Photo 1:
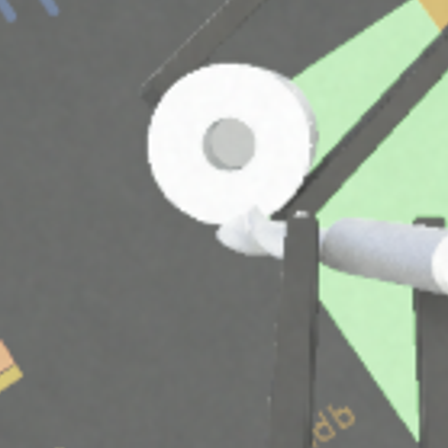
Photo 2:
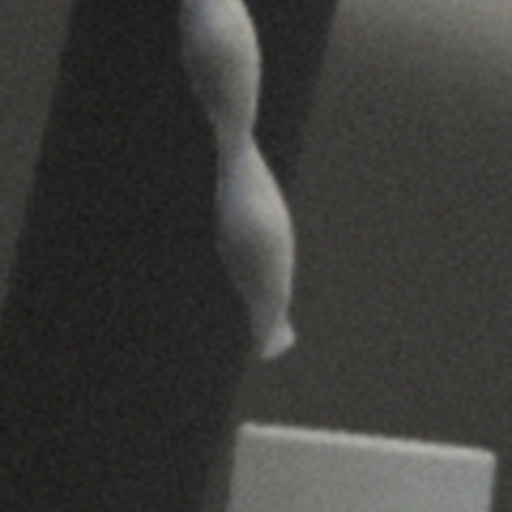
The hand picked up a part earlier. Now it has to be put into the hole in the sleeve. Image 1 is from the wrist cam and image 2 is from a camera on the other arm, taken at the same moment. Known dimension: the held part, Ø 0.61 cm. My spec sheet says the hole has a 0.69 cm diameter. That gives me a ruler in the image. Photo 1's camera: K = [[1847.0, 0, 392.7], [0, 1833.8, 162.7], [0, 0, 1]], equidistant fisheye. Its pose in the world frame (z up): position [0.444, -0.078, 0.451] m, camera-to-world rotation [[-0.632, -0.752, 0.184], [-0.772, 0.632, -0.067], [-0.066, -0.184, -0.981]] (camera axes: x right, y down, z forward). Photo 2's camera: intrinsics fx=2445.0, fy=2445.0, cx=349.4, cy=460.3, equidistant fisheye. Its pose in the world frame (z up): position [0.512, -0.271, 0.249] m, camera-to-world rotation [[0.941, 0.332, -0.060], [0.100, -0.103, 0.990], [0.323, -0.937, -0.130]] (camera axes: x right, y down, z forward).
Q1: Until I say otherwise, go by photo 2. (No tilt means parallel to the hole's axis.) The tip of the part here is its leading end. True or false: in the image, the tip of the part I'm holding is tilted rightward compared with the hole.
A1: True
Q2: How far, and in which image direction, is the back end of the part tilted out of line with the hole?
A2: 16° to the left
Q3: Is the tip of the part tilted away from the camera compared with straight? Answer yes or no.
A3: yes
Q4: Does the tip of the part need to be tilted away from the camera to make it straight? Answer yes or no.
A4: no
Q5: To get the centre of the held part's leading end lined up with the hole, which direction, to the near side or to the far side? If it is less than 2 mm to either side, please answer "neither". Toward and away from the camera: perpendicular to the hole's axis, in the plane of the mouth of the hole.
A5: Near side
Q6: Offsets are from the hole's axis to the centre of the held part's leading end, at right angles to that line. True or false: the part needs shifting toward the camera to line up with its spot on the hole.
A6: True
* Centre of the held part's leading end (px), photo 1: (238,227)
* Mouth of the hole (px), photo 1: (228,144)
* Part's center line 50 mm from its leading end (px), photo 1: (413,256)
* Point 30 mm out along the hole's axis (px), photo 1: (208,153)
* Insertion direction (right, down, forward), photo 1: [-0.01, -0.04, 1.00]
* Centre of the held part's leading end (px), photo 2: (274,346)
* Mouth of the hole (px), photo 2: (366,439)
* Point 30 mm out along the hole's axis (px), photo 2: (408,63)
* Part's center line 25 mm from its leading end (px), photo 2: (218,47)
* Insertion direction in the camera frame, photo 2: [-0.11, 0.99, 0.03]
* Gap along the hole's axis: 6.5 mm
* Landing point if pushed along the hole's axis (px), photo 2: (265,426)
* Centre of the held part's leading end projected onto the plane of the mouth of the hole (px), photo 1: (242,223)
